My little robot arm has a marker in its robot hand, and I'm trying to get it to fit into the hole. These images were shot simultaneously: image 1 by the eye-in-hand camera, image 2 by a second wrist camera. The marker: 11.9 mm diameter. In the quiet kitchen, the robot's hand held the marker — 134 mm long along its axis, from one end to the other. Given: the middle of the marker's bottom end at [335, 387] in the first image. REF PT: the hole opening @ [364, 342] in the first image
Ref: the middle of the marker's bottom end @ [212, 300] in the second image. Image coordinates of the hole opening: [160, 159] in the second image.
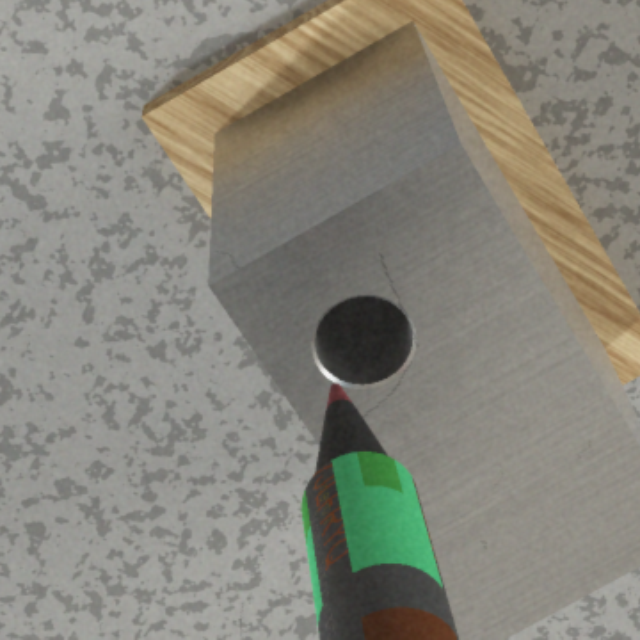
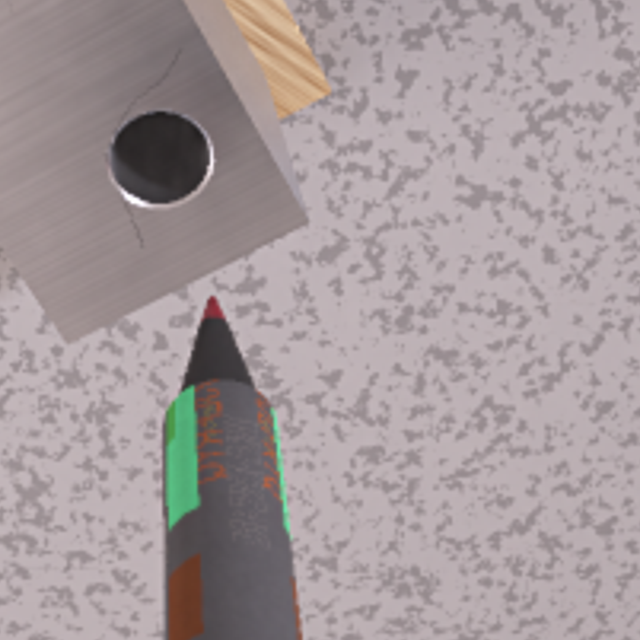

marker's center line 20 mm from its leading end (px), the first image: [354, 475]
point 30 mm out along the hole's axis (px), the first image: [384, 463]

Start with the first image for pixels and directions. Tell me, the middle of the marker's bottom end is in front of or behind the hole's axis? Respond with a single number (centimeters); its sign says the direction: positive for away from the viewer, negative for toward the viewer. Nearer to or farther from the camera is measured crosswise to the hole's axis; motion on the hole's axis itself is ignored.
-0.8

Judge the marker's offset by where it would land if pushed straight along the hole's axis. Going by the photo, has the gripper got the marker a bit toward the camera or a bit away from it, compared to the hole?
A bit toward the camera, 8 mm.
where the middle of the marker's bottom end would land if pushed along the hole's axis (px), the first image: [324, 294]
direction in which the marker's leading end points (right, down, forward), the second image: [-0.02, -0.43, 0.90]

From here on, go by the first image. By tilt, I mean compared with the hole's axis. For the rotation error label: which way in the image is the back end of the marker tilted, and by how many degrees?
Right, 2°

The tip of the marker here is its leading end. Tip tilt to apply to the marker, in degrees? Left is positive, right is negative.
-2°

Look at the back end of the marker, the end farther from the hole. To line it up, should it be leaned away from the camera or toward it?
Away
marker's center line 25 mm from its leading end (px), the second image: [219, 423]
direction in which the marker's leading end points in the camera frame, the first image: [-0.16, -0.30, 0.94]
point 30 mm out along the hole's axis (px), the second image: [170, 265]
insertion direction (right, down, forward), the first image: [-0.12, -0.34, 0.93]
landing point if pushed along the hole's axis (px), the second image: [198, 211]
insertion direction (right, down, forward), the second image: [-0.05, -0.40, 0.91]
